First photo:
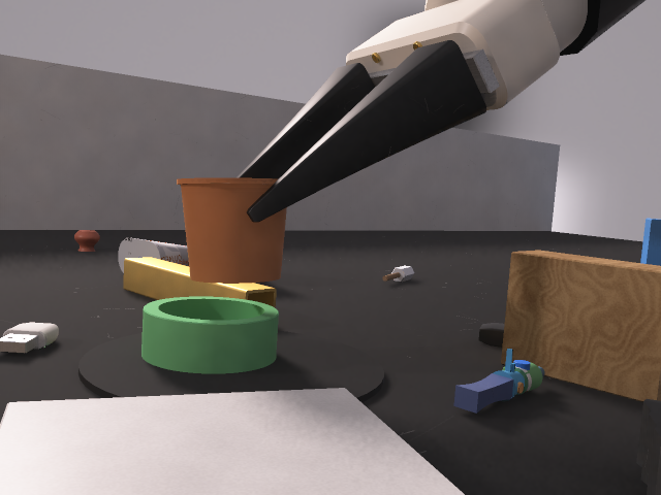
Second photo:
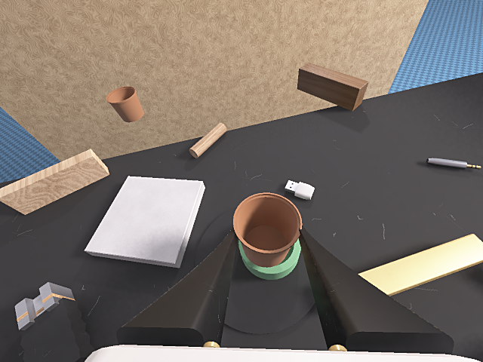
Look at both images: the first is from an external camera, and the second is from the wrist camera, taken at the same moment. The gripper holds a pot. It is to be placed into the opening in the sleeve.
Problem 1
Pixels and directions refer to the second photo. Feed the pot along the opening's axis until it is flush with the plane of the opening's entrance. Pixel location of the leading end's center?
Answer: (265, 250)
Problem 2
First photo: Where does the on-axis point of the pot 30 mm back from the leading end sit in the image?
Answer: (235, 204)
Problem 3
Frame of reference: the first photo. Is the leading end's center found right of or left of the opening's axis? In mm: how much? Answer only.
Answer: right, 8.9 mm
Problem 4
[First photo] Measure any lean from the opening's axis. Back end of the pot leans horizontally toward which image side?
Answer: Left
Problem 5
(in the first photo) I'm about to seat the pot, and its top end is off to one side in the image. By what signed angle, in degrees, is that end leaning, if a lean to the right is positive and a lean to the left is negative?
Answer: -3°
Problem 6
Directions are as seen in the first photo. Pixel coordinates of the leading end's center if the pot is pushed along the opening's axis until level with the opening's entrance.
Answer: (234, 309)
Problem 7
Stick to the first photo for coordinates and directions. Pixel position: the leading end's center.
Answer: (236, 278)
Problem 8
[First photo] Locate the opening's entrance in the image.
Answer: (212, 308)
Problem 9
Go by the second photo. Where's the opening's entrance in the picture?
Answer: (269, 241)
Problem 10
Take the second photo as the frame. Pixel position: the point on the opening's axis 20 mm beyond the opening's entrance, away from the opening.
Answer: (268, 231)
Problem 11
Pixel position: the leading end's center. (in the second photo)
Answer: (265, 244)
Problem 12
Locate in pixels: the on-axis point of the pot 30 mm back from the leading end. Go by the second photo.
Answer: (266, 227)
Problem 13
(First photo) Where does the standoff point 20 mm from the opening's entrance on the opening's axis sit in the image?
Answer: (214, 260)
